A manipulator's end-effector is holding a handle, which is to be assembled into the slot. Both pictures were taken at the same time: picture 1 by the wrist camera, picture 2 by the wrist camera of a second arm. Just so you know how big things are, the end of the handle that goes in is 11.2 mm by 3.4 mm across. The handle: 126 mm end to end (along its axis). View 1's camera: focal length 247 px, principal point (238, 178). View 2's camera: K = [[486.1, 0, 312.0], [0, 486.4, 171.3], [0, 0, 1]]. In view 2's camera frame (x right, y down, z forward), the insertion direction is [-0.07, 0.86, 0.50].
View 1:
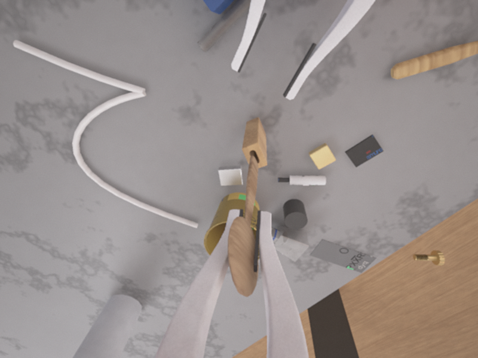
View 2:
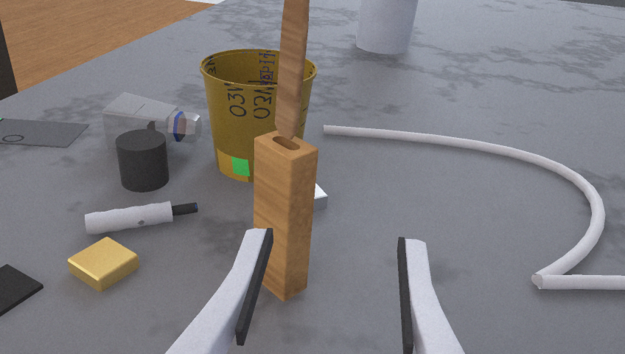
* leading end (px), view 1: (254, 159)
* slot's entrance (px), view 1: (254, 157)
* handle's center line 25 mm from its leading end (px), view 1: (253, 173)
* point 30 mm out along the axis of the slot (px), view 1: (253, 174)
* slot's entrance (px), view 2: (286, 142)
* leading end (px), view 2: (285, 136)
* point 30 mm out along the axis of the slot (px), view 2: (289, 67)
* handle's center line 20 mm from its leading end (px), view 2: (289, 87)
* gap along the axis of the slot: 2 mm
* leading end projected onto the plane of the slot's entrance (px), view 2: (285, 141)
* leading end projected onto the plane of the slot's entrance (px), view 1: (254, 158)

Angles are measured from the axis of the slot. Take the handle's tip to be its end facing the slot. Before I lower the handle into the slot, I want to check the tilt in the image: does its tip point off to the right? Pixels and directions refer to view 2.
No

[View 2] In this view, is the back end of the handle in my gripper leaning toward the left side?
No

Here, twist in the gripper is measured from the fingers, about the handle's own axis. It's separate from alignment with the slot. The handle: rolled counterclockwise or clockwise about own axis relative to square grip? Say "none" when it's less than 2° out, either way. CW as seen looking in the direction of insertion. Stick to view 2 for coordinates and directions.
counterclockwise

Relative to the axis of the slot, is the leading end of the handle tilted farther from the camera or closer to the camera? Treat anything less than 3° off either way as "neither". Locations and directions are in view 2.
neither

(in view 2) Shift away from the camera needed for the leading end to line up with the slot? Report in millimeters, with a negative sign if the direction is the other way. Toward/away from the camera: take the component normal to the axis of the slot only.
-1
